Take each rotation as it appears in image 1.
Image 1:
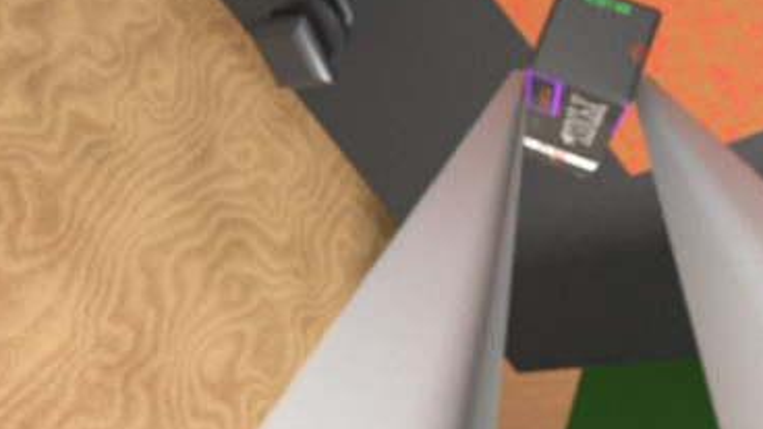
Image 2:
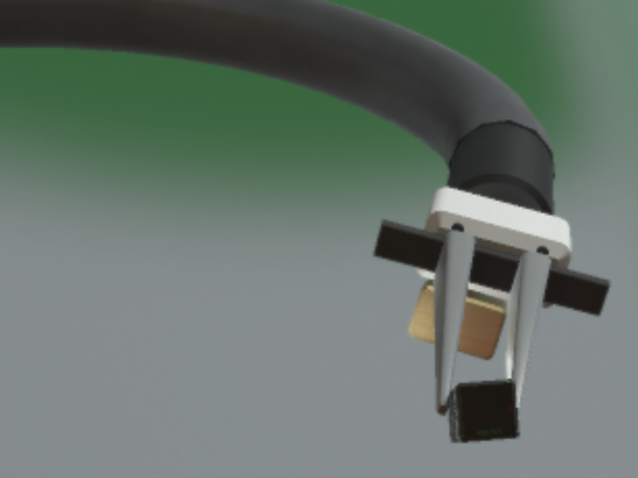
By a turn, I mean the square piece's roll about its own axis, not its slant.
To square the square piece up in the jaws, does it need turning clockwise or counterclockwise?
Counterclockwise
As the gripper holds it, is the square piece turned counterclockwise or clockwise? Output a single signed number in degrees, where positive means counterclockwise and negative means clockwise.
-19
